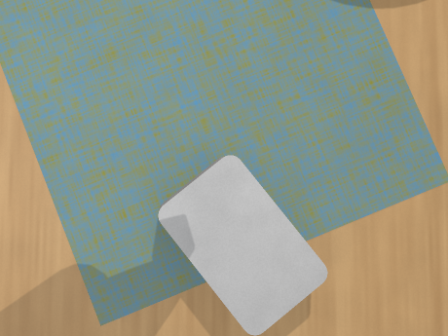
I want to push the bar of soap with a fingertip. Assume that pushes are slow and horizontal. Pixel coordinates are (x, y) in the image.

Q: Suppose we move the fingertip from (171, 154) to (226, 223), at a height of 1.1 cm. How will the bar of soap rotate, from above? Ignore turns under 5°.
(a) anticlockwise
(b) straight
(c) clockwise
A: b

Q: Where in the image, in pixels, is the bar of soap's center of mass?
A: (238, 240)

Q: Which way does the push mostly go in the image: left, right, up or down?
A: down
